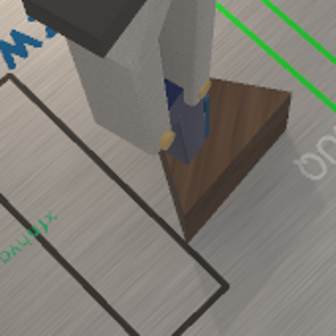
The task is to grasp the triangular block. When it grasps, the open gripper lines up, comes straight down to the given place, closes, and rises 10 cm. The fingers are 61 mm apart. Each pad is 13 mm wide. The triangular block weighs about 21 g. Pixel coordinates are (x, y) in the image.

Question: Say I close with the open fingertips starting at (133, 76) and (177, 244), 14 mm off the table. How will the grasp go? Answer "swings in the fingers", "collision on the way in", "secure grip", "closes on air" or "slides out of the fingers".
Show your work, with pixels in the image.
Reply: Way in: clear.
The fingers overlap it by 16 mm from their tips.
Width at the pads: 53 mm
Once gripped, the pads press on it head-on.
Weight: about 21 g
Center of mass: (205, 140), 14 mm horizontally from the middle of where it's gripped
The pads can hold that.
Answer: secure grip
